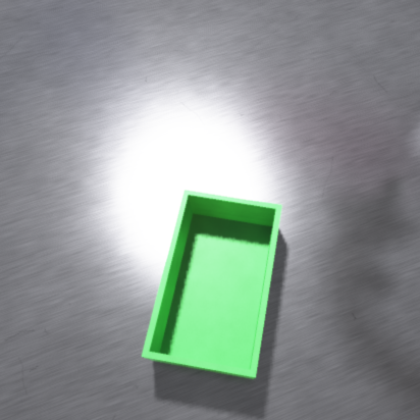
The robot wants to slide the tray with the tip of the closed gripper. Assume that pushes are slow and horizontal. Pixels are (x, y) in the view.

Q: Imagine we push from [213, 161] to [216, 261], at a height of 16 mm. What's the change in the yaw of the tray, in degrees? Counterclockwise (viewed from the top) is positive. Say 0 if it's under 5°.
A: 0
